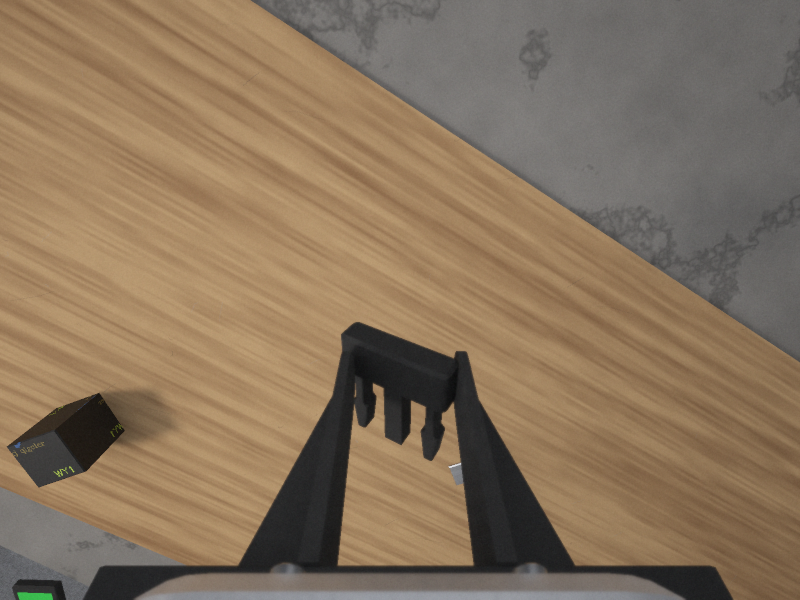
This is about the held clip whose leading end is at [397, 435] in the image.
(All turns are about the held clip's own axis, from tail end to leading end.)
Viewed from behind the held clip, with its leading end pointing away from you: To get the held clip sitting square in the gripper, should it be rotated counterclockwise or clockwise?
counterclockwise
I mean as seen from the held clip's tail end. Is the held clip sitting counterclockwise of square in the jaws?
no
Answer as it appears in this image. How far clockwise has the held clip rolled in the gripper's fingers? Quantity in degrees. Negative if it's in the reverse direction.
31
